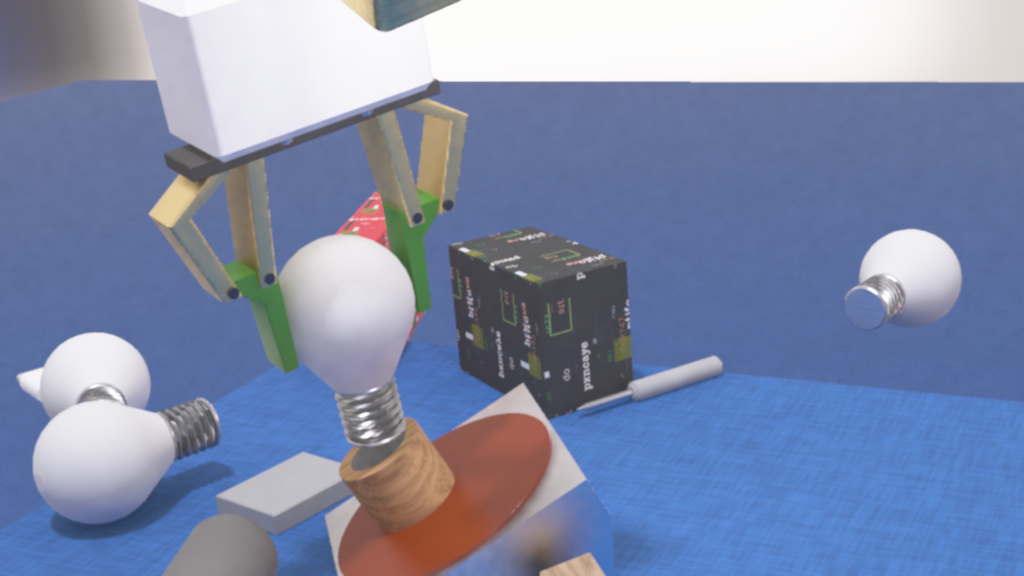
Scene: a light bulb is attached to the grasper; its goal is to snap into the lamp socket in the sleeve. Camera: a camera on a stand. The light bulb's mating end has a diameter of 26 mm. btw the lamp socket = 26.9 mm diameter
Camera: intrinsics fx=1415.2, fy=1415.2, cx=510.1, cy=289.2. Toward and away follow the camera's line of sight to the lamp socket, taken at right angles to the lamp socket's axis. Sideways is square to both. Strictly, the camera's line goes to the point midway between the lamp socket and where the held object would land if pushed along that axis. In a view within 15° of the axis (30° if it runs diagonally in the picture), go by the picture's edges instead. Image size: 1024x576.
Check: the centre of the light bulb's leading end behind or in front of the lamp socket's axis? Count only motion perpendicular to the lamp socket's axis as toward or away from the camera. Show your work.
Leading end at (376, 433), lamp socket at (378, 448)
Gap along the axis ≈ 4.2 mm
Pushed straight in, it lands at (382, 441)
Its miss has a component of 3.6 px away from the viewer
Scale that way ≈ 0.94 px/mm
Offset = 3.6 / 0.94 = 3.8 mm
Final answer: behind
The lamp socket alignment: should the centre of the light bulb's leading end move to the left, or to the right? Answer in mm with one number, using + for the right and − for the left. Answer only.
-3.2
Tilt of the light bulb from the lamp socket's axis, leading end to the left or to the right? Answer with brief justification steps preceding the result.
Leading end at (376, 433)
50 mm back along its center line: (349, 325)
If it were straight, that would be at (309, 340)
The difference has a component of 41.2 px to the right
At about 2.51 px/mm, that's 41.2 / 2.51 = 16.4 mm
Its tail end leans asin(16.4 / 50) = 19° that way, so its leading end points to the left
Final answer: left
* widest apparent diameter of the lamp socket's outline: 66 px
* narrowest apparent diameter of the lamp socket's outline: 25 px
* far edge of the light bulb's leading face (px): (369, 422)
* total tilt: 20°
